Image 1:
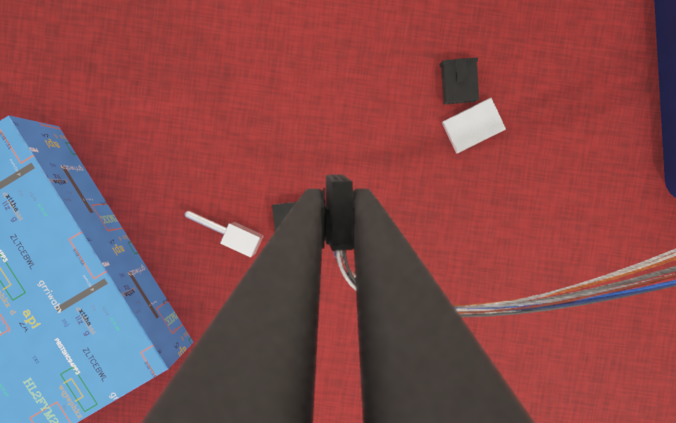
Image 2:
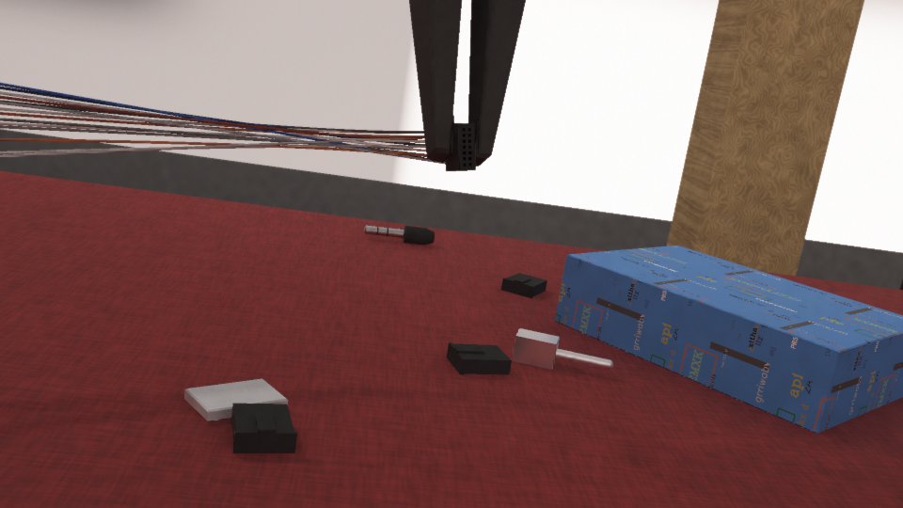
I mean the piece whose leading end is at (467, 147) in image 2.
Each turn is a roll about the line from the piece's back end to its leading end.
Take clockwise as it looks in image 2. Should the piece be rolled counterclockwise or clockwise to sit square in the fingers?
Clockwise
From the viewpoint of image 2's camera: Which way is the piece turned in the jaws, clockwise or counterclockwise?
Counterclockwise
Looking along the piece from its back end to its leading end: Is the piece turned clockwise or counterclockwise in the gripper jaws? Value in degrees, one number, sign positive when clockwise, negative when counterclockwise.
8.4
